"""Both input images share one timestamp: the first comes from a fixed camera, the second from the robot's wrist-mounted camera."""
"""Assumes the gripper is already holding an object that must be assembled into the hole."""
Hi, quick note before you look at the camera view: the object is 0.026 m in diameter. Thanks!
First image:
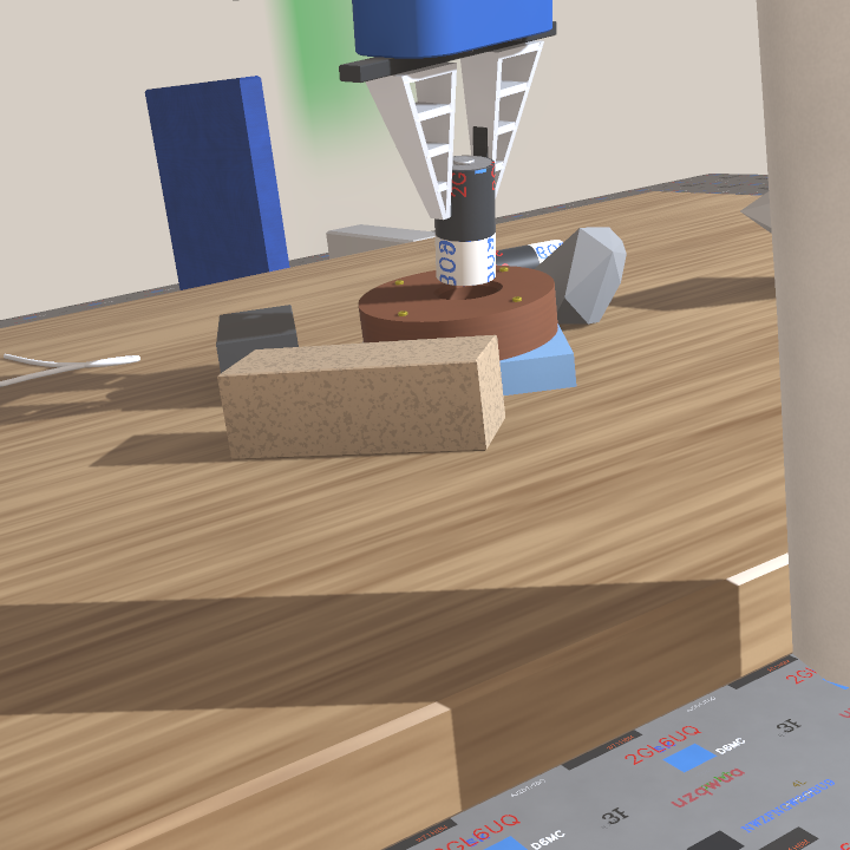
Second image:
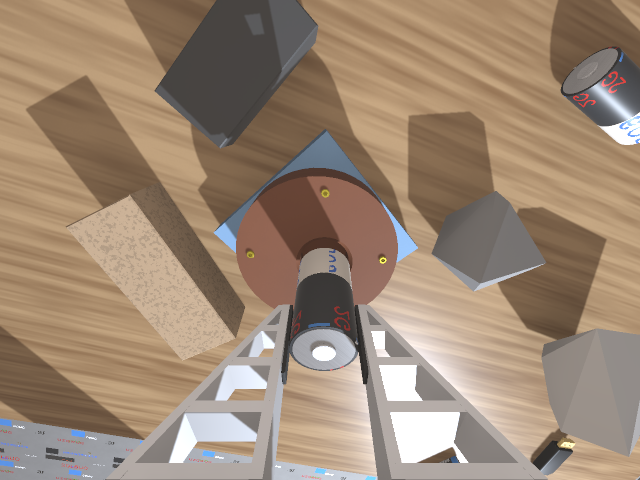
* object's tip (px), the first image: [466, 276]
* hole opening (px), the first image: [467, 289]
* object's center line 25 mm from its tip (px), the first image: [464, 220]
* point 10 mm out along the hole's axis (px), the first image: [465, 267]
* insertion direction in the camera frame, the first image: [0.12, 0.93, 0.36]
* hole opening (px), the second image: [324, 262]
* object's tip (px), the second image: [324, 268]
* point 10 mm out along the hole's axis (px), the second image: [324, 272]
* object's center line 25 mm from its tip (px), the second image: [324, 302]
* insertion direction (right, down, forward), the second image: [0.00, -0.43, 0.90]
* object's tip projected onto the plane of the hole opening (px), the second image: [324, 262]
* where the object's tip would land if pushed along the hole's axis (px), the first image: [467, 289]
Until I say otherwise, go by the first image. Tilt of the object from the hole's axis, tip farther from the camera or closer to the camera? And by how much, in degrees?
5° farther
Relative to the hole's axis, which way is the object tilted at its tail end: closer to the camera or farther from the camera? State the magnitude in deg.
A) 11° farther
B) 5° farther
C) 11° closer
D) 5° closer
D
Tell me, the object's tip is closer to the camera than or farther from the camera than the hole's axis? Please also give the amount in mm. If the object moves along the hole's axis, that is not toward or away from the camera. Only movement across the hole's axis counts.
0 mm
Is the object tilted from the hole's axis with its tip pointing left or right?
left
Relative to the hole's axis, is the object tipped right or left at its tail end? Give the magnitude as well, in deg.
5° right
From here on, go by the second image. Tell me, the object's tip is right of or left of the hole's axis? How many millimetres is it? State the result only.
0 mm
